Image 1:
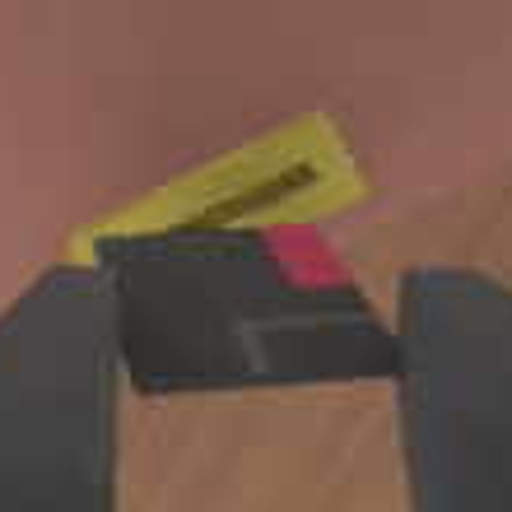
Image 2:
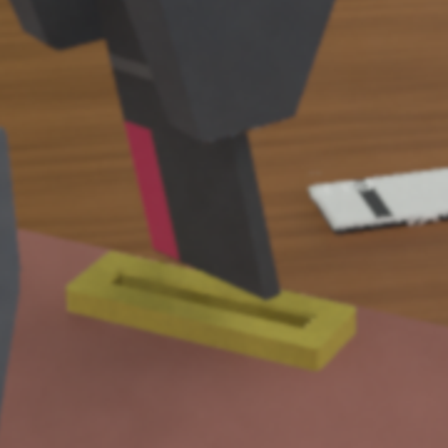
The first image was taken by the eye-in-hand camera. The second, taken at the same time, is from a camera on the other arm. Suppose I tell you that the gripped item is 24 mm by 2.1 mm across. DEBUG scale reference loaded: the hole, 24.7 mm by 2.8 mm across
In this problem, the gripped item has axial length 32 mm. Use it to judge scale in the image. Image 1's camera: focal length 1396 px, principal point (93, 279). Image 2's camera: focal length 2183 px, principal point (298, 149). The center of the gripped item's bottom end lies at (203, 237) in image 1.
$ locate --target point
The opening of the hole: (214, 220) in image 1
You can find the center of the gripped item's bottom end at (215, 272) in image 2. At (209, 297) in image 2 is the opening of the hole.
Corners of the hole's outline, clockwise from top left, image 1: (110, 257), (310, 161), (321, 181), (123, 276)
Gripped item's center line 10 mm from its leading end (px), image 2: (197, 190)
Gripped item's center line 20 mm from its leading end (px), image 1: (243, 317)
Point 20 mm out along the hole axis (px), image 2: (204, 136)
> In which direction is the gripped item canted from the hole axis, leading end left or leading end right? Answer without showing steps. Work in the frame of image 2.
Right
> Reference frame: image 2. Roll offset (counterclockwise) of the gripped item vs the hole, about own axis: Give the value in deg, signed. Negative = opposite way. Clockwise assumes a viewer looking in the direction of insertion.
-29
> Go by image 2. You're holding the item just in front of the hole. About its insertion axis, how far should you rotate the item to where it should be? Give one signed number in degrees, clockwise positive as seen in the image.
-29°
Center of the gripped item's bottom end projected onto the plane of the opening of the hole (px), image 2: (216, 301)
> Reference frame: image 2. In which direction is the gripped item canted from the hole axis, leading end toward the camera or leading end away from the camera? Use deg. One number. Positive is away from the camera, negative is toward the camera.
-5
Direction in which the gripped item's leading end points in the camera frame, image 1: [-0.12, -0.41, 0.91]
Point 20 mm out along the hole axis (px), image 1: (219, 315)
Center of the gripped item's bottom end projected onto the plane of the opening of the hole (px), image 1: (203, 221)
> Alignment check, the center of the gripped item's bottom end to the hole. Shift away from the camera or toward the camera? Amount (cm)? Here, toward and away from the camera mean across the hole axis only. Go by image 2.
Away, 0.09 cm
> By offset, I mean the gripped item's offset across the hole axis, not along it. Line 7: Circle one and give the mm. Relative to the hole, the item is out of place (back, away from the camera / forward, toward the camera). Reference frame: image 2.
Forward, toward the camera, 0.9 mm
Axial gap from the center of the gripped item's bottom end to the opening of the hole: 0.37 cm
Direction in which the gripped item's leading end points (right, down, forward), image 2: [0.19, 0.92, 0.34]
